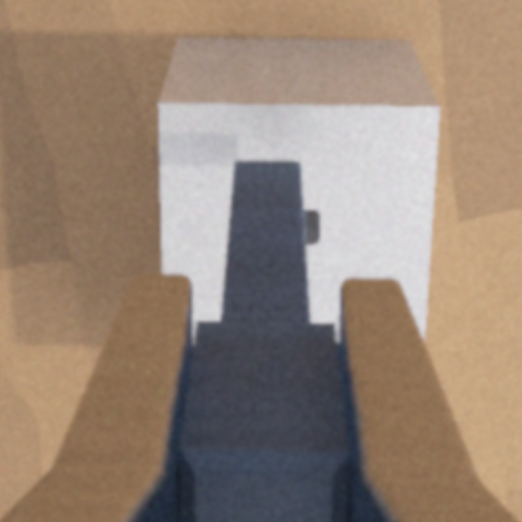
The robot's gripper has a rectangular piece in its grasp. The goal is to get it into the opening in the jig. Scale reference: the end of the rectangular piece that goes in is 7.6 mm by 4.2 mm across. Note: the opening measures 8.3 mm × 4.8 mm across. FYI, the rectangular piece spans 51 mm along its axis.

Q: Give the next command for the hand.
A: Shift the rectangular piece 2.2 mm to the right and 10.1 mm further from the camera. Then push it straight in.
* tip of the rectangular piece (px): [267, 176]
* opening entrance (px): [286, 226]
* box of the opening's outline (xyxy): [252, 208, 321, 245]
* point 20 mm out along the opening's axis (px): [289, 321]
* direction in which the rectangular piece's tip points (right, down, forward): [0.03, -0.30, 0.95]

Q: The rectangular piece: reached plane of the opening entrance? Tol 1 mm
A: no
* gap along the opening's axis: 6.8 mm
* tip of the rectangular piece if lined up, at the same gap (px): [287, 255]
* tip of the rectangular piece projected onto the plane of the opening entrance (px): [267, 151]
